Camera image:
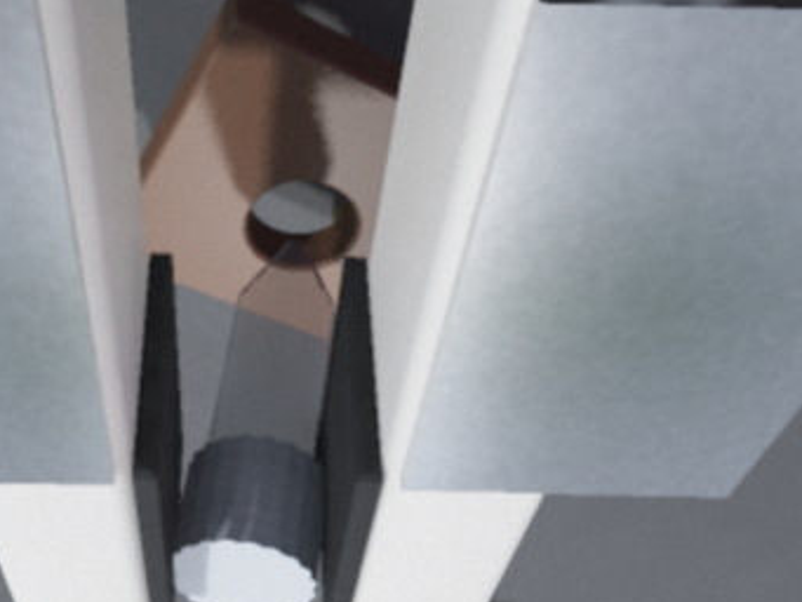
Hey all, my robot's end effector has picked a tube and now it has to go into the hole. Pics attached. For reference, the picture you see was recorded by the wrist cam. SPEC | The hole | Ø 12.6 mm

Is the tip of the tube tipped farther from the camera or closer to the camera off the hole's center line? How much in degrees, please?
Farther, 1°
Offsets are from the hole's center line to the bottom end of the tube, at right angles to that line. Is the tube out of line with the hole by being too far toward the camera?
No
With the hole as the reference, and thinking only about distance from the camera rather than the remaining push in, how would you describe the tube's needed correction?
Closer to the camera
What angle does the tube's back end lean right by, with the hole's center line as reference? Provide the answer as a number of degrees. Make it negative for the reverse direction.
-8
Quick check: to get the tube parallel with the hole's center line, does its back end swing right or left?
Right
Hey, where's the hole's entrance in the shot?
(302,228)
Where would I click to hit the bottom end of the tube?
(295,249)
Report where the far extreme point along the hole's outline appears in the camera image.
(303,268)
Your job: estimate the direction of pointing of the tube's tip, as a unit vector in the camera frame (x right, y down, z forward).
[0.15, -0.81, 0.57]
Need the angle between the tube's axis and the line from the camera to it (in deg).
42°
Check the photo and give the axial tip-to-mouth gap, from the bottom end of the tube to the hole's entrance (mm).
2.8 mm
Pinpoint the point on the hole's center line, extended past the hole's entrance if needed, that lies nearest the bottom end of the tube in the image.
(302,245)
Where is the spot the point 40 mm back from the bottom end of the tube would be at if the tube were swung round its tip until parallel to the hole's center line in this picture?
(304,557)
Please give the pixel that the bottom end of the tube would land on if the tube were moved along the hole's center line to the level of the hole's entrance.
(295,232)
